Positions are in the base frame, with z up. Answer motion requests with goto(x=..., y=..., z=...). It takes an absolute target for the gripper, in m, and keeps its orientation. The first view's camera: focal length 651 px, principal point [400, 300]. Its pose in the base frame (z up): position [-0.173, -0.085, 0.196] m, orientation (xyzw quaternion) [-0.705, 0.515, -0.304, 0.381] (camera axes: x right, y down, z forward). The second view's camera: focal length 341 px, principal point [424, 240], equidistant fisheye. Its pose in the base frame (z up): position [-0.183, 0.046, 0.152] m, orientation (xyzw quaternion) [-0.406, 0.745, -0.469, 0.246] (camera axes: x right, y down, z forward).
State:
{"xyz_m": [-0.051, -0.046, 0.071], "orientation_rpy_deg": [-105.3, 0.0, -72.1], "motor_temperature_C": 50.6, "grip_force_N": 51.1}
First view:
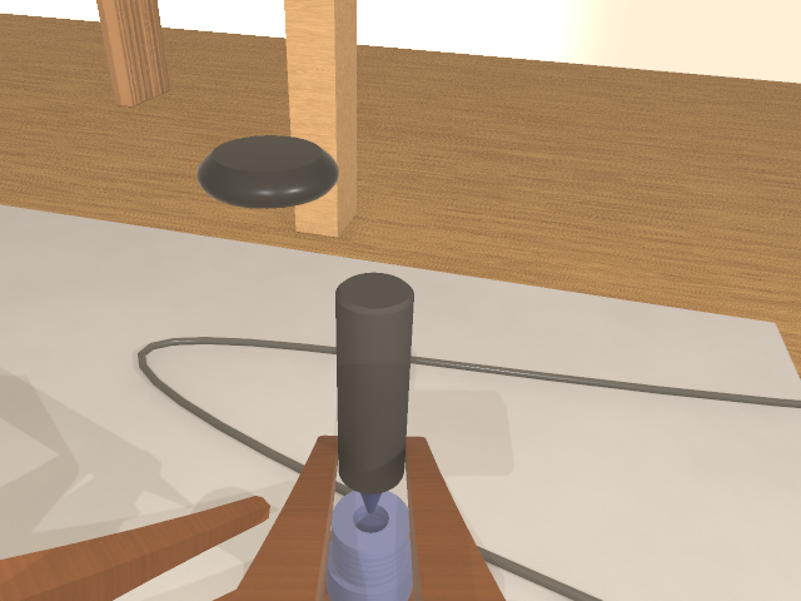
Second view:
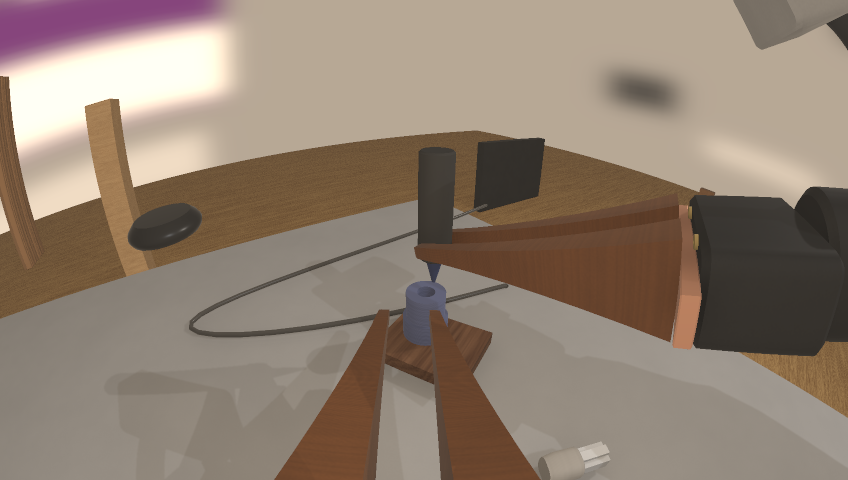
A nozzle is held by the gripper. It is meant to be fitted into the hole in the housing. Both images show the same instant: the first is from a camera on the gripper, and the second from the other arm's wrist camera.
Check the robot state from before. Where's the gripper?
[-0.051, -0.046, 0.071]

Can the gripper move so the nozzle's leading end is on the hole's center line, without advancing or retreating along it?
goto(x=-0.046, y=-0.044, z=0.071)

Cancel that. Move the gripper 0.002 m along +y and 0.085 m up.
goto(x=-0.051, y=-0.044, z=0.156)
